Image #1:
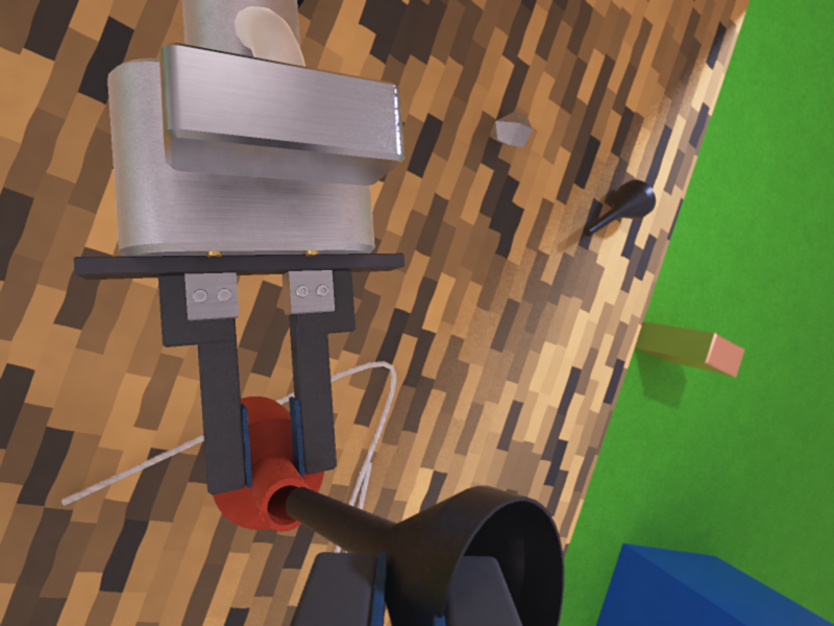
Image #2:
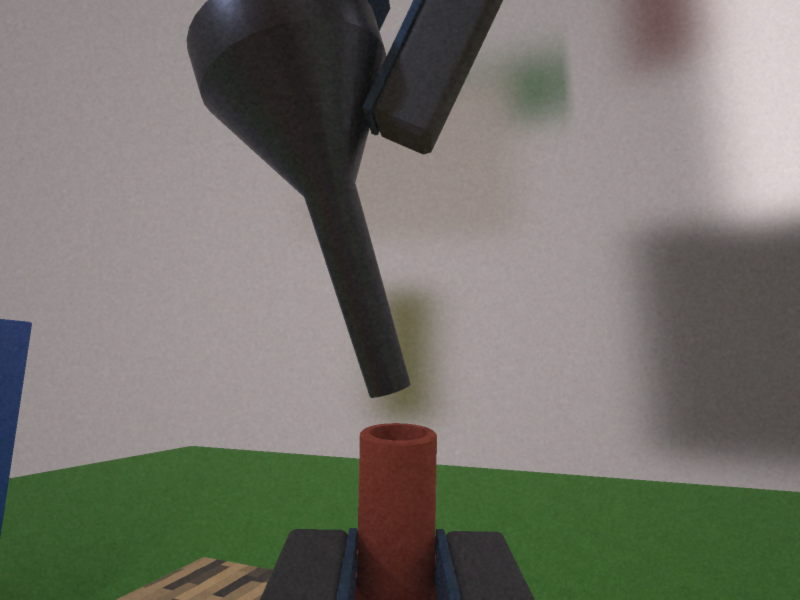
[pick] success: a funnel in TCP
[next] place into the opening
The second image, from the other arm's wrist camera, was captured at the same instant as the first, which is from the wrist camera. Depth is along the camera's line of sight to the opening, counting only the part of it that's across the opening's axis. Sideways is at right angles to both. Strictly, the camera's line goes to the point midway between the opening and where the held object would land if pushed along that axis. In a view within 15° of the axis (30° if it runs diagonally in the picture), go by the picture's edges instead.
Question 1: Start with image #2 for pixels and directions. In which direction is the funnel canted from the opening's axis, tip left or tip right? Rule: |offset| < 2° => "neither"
Right
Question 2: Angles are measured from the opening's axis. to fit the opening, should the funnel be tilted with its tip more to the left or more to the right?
left
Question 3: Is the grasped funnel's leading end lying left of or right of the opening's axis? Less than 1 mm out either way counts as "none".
Left
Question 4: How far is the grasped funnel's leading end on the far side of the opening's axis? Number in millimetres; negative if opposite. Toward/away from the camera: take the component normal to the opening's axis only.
-4
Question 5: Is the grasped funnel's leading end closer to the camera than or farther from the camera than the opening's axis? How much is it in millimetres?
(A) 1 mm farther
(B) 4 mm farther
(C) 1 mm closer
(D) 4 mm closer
D
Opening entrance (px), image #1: [287, 505]
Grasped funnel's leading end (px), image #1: [298, 502]
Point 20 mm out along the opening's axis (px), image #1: [299, 528]
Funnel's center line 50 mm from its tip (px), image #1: [403, 554]
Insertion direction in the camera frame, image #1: [-0.43, 0.02, 0.90]
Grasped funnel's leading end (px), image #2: [390, 390]
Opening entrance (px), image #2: [398, 432]
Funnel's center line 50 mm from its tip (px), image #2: [325, 173]
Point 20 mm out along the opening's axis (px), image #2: [399, 344]
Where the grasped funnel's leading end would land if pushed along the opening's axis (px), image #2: [389, 437]
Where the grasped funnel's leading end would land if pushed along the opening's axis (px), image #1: [292, 491]
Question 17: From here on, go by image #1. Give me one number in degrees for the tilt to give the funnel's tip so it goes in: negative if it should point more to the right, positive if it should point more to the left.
-17°
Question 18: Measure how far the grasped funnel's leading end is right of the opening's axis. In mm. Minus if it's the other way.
4
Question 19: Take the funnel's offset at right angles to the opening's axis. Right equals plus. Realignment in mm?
-4 mm
